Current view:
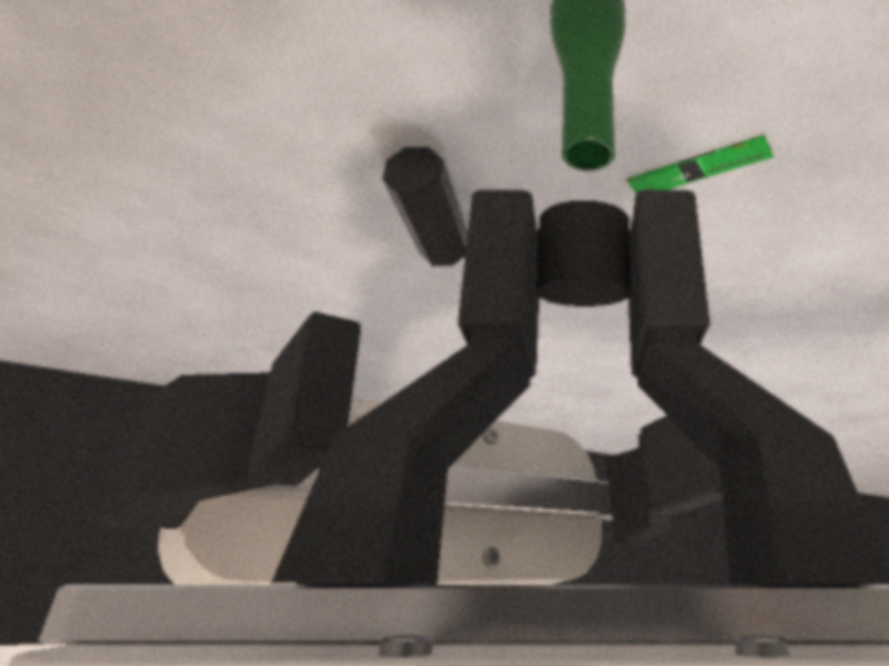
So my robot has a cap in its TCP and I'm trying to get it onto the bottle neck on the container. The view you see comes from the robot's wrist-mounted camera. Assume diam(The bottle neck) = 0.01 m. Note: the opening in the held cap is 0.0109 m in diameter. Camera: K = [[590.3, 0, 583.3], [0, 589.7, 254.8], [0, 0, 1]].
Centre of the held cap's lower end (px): (584, 219)
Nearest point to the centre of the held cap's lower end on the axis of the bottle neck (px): (588, 219)
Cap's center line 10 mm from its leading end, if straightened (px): (584, 270)
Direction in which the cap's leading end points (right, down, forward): [0.01, -0.94, 0.35]
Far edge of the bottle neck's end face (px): (588, 172)
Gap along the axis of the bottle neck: 14.0 mm

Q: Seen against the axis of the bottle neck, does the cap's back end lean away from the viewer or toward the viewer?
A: Away
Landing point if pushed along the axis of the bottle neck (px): (584, 155)

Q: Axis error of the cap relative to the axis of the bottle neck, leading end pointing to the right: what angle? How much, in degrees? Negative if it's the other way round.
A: 0.5
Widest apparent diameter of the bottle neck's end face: 54 px
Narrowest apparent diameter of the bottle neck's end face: 35 px
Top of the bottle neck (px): (588, 155)
